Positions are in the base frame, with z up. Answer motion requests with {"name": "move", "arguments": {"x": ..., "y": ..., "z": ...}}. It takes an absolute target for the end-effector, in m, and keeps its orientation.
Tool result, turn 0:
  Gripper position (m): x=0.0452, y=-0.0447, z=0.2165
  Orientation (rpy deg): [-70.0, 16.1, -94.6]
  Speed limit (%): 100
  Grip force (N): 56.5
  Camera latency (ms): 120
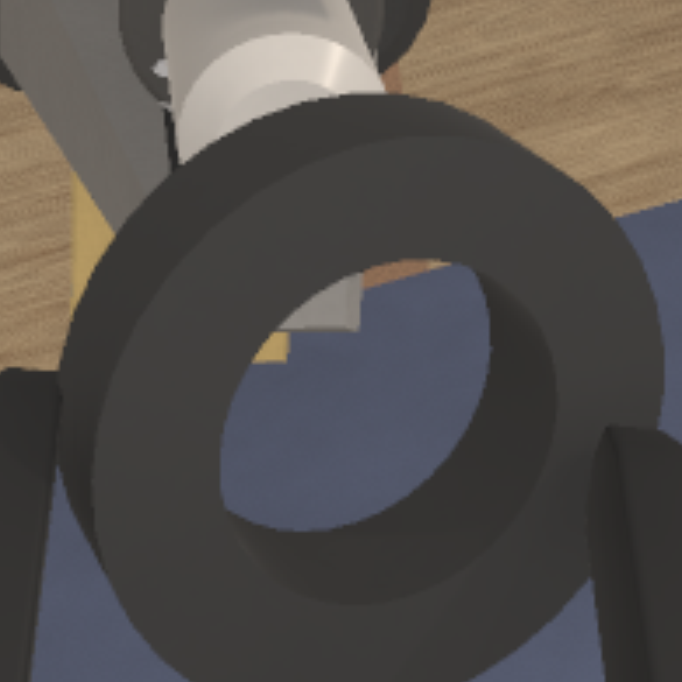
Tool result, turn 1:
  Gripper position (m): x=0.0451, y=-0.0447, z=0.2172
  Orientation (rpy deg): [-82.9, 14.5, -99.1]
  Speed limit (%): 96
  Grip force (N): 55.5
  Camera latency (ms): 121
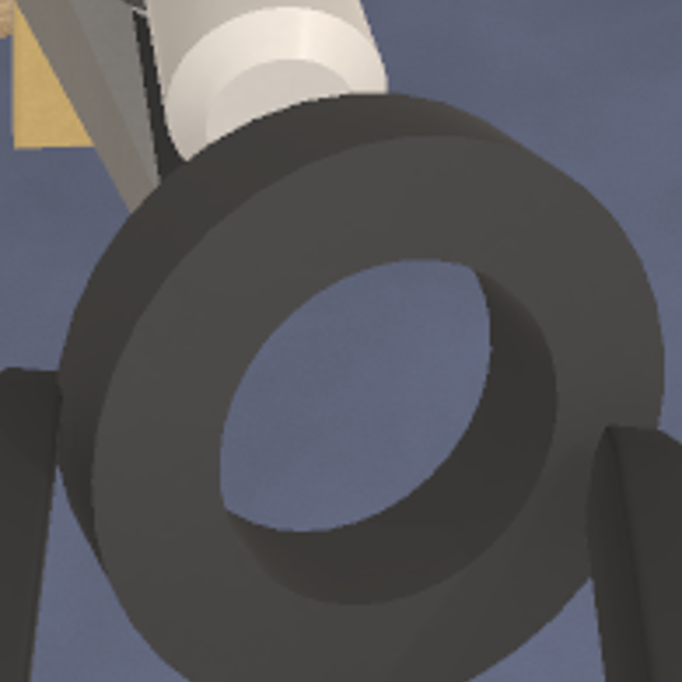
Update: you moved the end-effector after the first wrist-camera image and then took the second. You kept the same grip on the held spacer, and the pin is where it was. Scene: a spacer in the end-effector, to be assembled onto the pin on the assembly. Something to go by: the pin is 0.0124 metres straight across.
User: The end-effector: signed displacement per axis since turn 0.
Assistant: x=-0.0001, y=0.0000, z=0.0007

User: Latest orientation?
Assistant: [-82.9, 14.5, -99.1]

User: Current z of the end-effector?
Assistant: 0.2172
